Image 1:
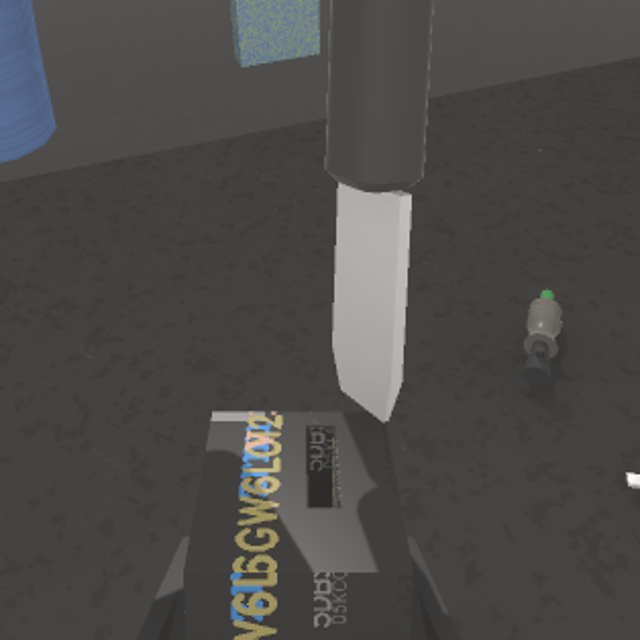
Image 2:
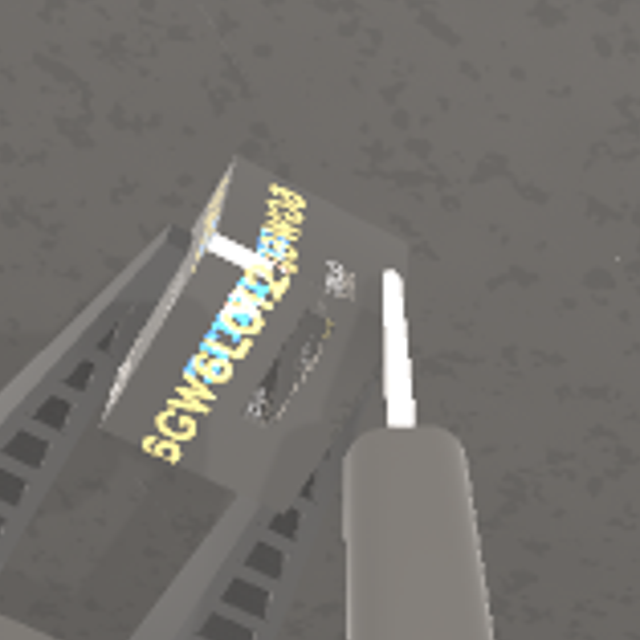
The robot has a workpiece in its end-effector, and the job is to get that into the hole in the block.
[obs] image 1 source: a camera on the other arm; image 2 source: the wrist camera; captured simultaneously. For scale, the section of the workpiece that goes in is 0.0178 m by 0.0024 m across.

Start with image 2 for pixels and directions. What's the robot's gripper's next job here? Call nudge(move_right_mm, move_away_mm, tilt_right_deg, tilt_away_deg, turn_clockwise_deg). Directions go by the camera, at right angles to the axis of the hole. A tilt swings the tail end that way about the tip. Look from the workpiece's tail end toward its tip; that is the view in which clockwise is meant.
nudge(-13.9, 11.1, -3, 3, 31)
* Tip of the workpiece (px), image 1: (363, 404)
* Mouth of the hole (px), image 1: (321, 463)
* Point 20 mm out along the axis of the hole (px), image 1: (322, 350)
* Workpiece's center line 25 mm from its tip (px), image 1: (369, 271)
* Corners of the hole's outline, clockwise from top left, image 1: (307, 426), (333, 426), (338, 507), (308, 507)
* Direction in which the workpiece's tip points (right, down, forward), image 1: [-0.03, 0.98, 0.18]
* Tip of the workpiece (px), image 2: (390, 312)
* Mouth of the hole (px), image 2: (288, 369)
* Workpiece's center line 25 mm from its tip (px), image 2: (398, 405)
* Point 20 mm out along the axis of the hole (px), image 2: (276, 452)
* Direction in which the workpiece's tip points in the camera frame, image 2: [-0.06, -0.31, 0.95]
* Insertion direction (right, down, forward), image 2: [-0.01, -0.35, 0.94]
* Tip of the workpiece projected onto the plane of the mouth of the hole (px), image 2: (391, 310)
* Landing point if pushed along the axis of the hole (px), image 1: (363, 406)
